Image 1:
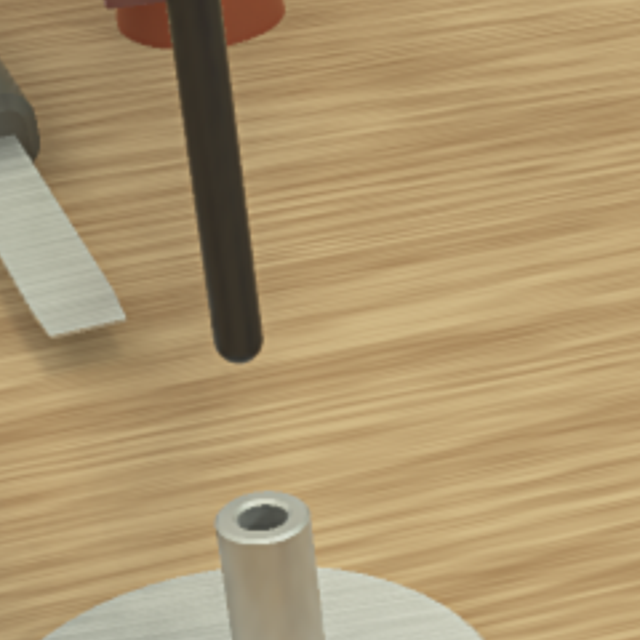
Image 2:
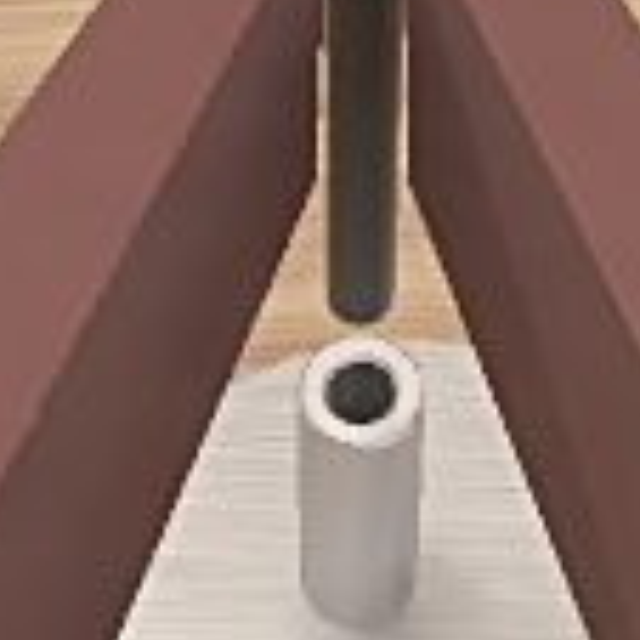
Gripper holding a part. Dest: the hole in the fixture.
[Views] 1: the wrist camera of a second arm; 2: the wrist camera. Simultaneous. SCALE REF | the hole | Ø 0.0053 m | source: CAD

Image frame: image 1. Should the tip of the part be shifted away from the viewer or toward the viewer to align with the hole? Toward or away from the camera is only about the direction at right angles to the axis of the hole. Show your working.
Image 1: tip at [241, 360], hole at [262, 514]
Image 2: tip at [359, 309], hole at [361, 389]
Let g be the gap along the axis, d the offset away from image 1's camera, and s the offset to the right in image 1
s ≈ 0.0 mm
In image 1 it looks 15.4 mm out along the axis: 0.85 g + 0.53 d = 15.4
In image 2 it looks 5.5 mm out along the axis: 0.49 g - 0.87 d + 0.07 s = 5.5
Solving: g = 16.3 mm, d = 2.9 mm
Answer: Toward

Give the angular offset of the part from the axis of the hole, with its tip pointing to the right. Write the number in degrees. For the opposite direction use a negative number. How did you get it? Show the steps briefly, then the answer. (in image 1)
Tip at [241, 360]
30 mm back along its center line: [203, 75]
If it were straight, that would be at [203, 75]
The difference has a component of 0.0 px to the left
At about 10.9 px/mm, that's 0.0 / 10.9 = 0.0 mm
Its back end leans asin(0.0 / 30) = 0° that way
Answer: 0
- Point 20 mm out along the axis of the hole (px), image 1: [239, 342]
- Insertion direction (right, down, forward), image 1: [0.04, 0.79, 0.61]
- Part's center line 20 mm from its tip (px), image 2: [362, 146]
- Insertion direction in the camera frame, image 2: [-0.03, 0.72, 0.70]
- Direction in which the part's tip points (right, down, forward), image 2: [-0.03, 0.72, 0.70]
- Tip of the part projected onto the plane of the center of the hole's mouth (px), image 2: [357, 425]
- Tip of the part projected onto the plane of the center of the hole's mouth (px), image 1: [259, 499]
